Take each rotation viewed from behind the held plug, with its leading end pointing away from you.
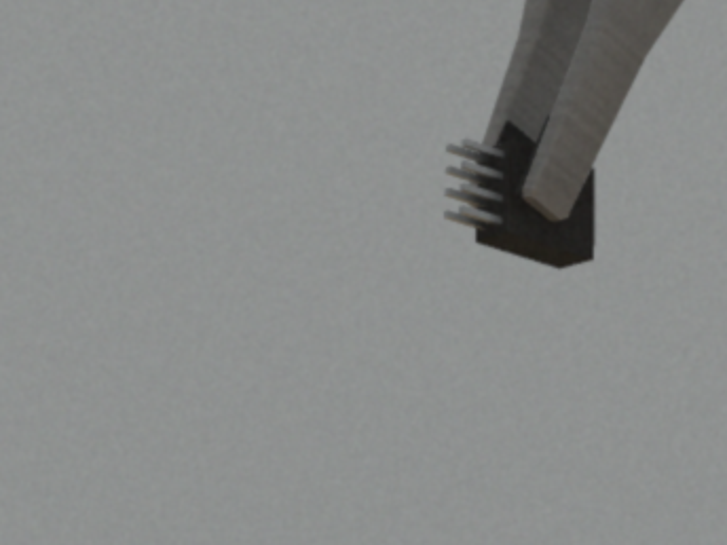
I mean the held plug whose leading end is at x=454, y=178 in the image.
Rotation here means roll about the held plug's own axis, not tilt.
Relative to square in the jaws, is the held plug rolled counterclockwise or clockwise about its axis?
clockwise

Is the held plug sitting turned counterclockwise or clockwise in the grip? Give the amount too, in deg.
clockwise, 9°
